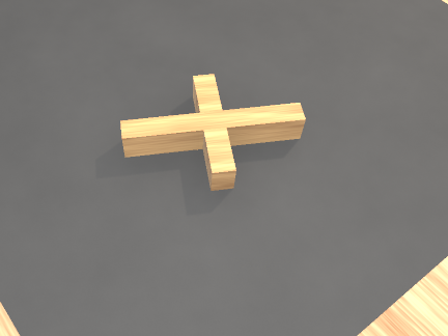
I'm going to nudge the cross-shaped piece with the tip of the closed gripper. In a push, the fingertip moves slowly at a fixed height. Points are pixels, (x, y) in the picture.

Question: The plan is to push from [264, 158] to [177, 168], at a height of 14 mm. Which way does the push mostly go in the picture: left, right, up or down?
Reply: left

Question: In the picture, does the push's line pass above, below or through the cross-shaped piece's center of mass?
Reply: Below it

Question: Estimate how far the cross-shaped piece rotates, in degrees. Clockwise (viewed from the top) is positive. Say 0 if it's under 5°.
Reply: 41
